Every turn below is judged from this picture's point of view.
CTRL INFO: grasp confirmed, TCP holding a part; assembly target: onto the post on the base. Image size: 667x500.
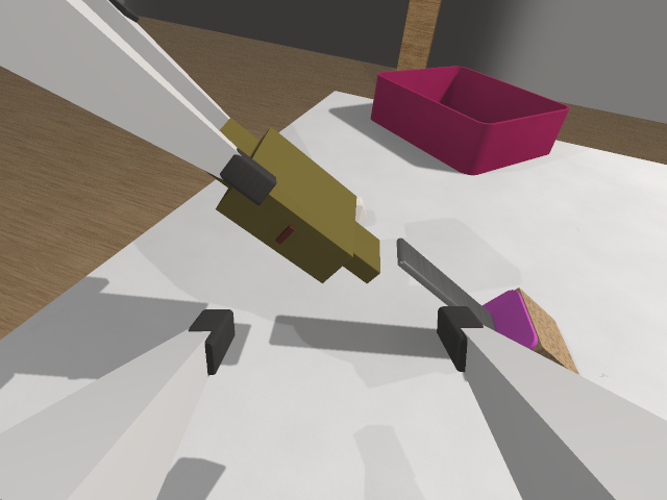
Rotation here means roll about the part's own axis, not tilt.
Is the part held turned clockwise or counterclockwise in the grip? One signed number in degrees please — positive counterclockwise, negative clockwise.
-20
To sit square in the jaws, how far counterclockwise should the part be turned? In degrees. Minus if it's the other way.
20
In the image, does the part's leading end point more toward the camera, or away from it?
Away
